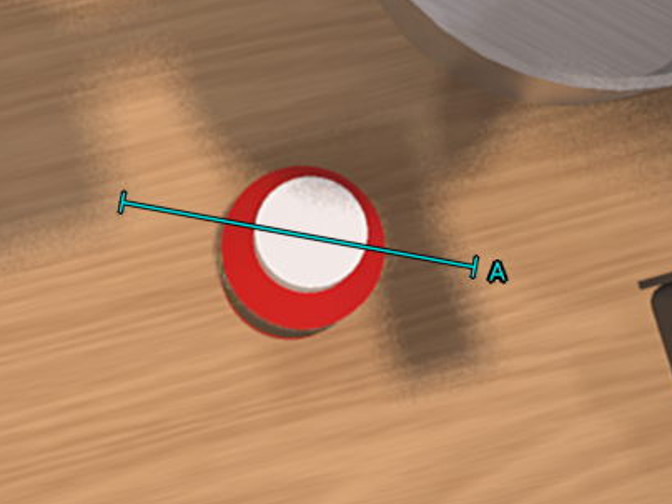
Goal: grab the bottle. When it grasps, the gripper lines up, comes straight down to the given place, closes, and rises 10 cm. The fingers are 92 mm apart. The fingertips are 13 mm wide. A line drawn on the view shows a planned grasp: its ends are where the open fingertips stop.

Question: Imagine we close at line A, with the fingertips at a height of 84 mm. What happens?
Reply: It's held firmly, and lifts cleanly.
